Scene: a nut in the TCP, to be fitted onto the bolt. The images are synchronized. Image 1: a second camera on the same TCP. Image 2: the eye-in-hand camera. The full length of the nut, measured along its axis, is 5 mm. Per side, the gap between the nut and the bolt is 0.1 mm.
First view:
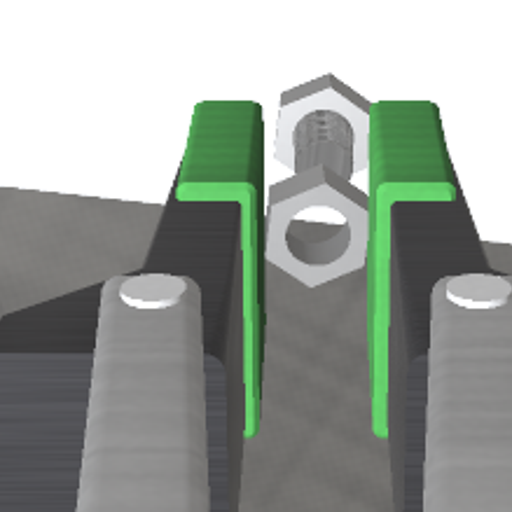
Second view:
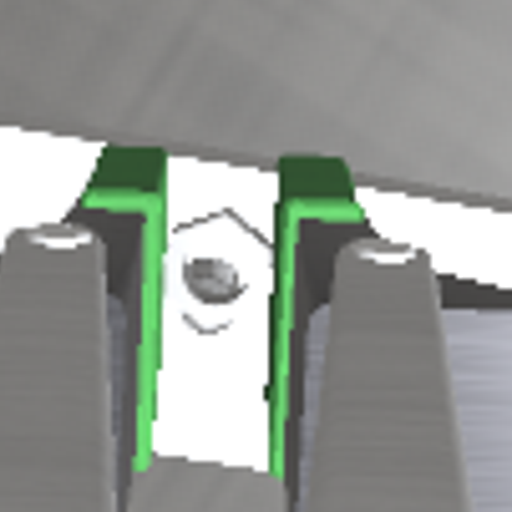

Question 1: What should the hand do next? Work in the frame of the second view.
Tilt the nut's rear end 4° to the right, pivoting on its leading end. Move the nut 1 mm to the left and 5 mm toward the bottom of the picture. Then guide it straight on.
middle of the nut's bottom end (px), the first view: (314, 214)
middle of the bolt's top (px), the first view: (323, 168)
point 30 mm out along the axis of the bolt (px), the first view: (325, 303)
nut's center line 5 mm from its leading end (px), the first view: (318, 235)
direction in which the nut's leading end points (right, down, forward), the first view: [-0.07, -0.39, 0.92]
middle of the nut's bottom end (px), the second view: (220, 261)
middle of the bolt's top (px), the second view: (208, 306)
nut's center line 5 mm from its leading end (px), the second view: (216, 272)
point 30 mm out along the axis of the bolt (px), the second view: (203, 400)
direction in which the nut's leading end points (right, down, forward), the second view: [0.02, -0.16, 0.99]
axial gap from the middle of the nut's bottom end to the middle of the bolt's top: 1 mm
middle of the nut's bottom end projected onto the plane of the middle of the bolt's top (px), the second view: (220, 260)
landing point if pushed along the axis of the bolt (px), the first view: (314, 212)
